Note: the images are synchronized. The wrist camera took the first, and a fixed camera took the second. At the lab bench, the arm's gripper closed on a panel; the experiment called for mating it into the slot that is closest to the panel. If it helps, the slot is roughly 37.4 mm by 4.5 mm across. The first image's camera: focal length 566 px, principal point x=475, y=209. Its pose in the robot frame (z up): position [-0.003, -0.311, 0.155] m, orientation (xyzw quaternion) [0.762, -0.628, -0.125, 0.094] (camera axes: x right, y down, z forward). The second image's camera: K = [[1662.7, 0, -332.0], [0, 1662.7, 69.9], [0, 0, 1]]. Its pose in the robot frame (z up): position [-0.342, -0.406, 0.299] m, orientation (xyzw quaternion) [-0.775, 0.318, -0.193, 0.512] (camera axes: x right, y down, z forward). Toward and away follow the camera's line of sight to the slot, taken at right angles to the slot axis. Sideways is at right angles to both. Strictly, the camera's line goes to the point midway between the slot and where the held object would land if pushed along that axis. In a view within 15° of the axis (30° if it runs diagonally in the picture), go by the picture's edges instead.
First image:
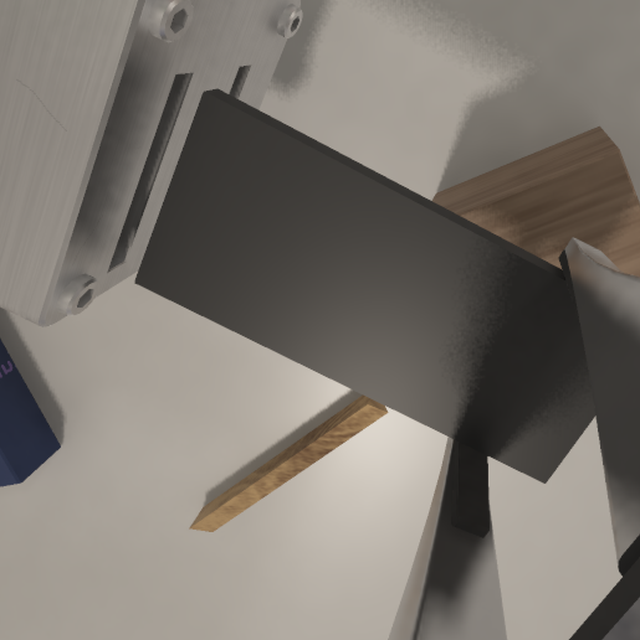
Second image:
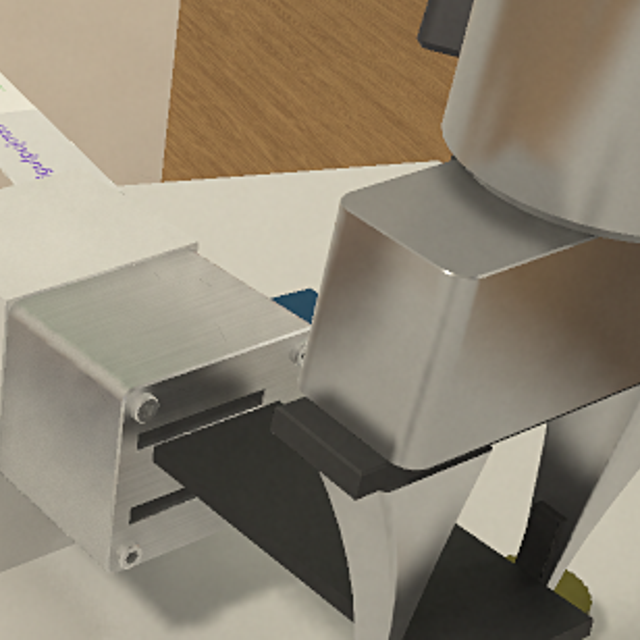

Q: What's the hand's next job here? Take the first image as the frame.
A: It's lined up and straight, so guide it straight in.
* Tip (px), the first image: x=173, y=188
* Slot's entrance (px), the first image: x=148, y=176
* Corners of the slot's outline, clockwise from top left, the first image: x=176, y=75, x=192, y=73, x=125, y=261, x=108, y=271
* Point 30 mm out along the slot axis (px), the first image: x=312, y=259
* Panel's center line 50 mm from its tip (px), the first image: x=440, y=324
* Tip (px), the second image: x=215, y=429
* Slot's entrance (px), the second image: x=202, y=419
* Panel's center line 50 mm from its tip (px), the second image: x=390, y=560
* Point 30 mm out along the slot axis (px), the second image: x=299, y=492
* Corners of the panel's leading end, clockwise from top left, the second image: x=153, y=445, x=278, y=399, x=276, y=414, x=151, y=460
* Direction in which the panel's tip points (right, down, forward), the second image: [-0.44, -0.35, 0.83]
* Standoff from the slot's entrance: 4.5 mm
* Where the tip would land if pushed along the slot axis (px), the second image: x=202, y=419
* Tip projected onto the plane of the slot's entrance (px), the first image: x=148, y=176
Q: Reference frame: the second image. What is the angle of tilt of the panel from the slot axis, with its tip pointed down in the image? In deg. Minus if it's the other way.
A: 0
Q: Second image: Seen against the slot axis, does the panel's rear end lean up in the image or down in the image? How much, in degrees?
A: 0°
